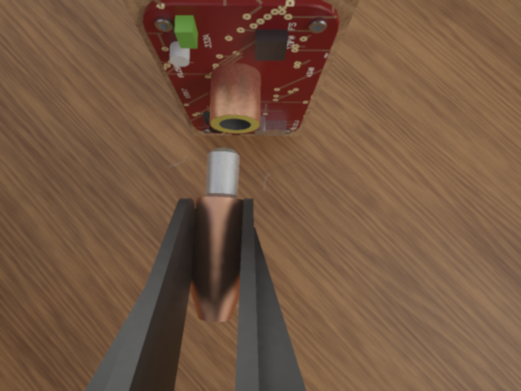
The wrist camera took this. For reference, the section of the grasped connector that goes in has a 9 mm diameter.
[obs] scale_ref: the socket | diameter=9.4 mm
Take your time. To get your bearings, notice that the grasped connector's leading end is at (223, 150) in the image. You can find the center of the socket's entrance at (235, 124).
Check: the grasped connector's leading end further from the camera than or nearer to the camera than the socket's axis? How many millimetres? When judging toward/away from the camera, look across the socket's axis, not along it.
2.0 mm nearer
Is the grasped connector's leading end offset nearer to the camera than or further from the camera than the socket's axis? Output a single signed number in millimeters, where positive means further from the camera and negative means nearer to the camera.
-2.0
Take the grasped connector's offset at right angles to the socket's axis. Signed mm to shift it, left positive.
-3.1 mm
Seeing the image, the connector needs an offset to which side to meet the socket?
The right
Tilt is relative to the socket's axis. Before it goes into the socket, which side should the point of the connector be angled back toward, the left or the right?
It should be angled back toward the left.
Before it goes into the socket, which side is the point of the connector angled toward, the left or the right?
It's angled toward the right.
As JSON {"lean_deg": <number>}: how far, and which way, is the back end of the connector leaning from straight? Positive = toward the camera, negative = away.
{"lean_deg": -2}
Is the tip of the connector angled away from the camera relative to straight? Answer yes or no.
no
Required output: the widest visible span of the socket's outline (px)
32
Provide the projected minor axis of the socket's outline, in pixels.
12
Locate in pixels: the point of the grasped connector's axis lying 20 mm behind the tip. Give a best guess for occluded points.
(220, 221)
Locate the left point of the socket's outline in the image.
(219, 124)
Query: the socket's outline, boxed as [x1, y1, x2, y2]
[219, 118, 251, 130]
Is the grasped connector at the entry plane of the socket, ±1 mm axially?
No
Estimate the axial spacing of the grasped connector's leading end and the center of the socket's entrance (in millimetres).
8.6
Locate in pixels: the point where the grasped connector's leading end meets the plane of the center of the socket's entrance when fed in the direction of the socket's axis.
(224, 121)
